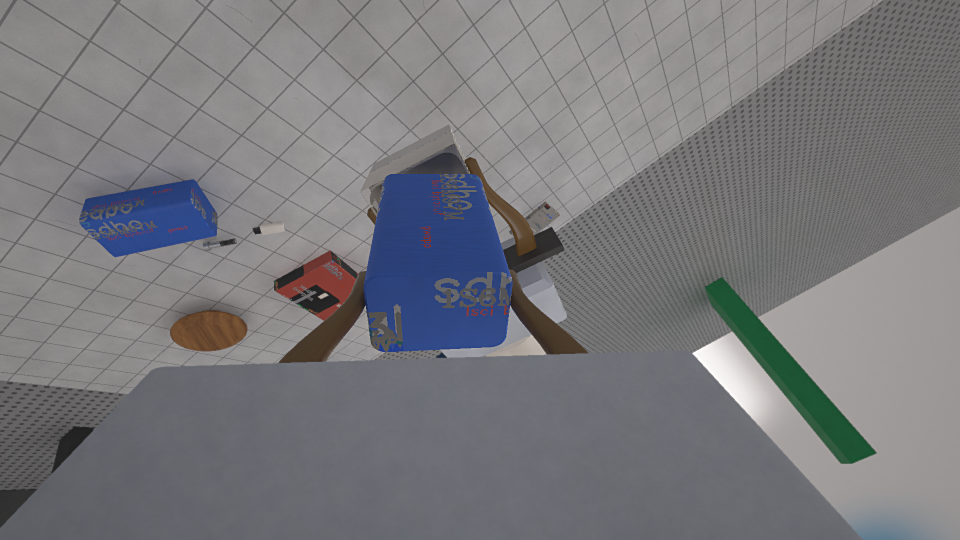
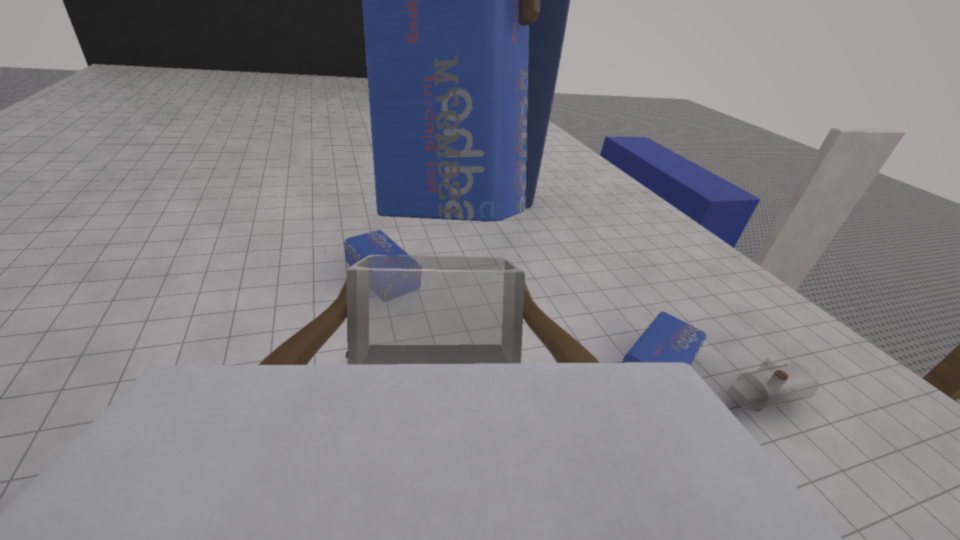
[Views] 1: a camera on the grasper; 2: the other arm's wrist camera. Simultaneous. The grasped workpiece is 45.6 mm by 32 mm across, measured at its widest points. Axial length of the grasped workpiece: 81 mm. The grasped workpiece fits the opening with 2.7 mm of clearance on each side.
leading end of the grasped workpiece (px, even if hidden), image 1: (433, 205)
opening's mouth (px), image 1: (426, 202)
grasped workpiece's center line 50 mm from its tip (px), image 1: (436, 262)
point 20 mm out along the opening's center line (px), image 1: (426, 215)
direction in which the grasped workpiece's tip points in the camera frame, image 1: [-0.12, -0.56, 0.82]
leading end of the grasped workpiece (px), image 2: (453, 213)
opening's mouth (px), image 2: (437, 262)
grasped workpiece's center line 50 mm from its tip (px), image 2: (449, 56)
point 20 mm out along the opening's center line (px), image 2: (438, 204)
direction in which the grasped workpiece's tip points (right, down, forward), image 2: [0.01, 0.97, 0.25]
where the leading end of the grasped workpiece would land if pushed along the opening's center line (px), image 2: (451, 261)
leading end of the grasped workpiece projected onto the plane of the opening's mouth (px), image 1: (433, 194)
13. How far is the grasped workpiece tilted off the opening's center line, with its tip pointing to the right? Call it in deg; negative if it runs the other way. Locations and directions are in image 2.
+3
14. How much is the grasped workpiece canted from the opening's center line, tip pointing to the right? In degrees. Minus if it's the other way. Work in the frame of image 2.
+3
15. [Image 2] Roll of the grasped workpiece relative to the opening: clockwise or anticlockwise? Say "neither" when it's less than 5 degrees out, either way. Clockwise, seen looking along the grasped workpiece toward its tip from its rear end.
clockwise
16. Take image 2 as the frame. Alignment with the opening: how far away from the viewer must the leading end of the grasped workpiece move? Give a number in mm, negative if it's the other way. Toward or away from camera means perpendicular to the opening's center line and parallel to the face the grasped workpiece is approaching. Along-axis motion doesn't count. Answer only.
-2
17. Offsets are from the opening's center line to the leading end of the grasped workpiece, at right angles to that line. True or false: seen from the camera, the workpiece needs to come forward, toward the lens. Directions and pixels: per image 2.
True
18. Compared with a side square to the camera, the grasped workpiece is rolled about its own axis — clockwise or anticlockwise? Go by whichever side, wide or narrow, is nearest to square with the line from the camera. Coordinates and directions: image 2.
clockwise
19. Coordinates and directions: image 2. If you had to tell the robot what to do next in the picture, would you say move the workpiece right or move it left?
I'd say move it left.
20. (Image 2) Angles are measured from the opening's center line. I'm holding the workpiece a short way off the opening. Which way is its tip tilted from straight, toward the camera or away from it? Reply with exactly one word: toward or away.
away
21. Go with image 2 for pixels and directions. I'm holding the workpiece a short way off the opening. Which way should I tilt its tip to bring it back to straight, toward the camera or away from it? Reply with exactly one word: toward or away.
toward
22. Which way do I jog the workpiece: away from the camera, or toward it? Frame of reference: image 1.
away
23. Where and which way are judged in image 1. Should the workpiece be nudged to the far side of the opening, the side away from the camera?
Yes
